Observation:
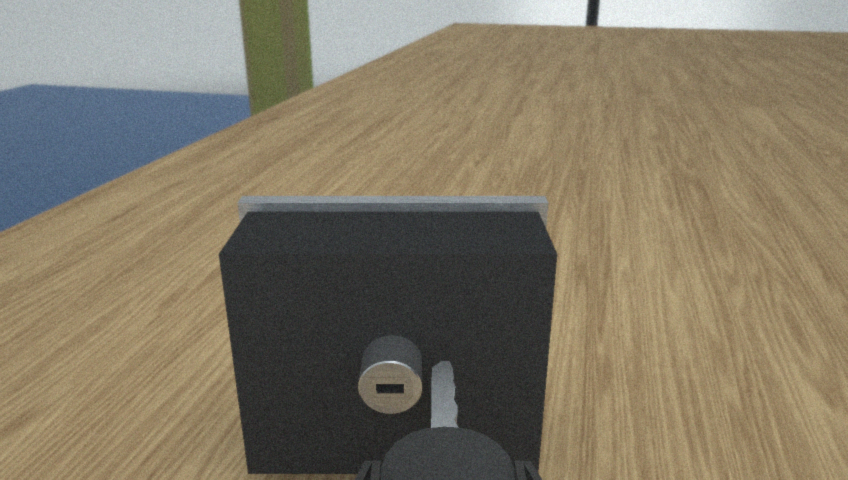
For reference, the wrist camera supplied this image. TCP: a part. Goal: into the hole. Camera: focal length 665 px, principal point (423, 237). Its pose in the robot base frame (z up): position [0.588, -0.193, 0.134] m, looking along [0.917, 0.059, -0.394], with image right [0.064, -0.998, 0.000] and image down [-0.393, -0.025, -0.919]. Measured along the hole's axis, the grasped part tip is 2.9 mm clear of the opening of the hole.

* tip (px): (445, 365)
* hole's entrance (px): (390, 388)
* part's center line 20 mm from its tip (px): (446, 415)
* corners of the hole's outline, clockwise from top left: (376, 383), (403, 383), (404, 393), (376, 393)
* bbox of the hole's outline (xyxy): [376, 383, 404, 393]
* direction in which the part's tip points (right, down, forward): [0.02, -0.42, 0.91]
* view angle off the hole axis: 36 degrees
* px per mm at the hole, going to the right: 3.7
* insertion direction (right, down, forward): [0.00, -0.39, 0.92]
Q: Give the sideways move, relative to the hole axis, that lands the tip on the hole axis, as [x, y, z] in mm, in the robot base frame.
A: [-0.9, 14.8, -9.6]
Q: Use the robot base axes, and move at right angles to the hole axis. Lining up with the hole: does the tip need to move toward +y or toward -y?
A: +y
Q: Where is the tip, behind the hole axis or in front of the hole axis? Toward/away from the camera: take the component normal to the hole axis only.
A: in front
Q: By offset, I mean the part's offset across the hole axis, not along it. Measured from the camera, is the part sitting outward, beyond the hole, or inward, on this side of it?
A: Inward
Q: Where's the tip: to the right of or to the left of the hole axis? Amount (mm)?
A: 14.7 mm right
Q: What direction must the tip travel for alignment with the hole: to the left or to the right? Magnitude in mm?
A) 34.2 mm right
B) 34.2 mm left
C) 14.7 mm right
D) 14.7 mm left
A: D
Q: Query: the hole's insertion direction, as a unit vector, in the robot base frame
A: [1.00, 0.06, 0.00]
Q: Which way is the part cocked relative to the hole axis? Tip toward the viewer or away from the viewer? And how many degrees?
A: 2 degrees toward
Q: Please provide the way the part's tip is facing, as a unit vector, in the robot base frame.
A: [1.00, 0.05, 0.03]
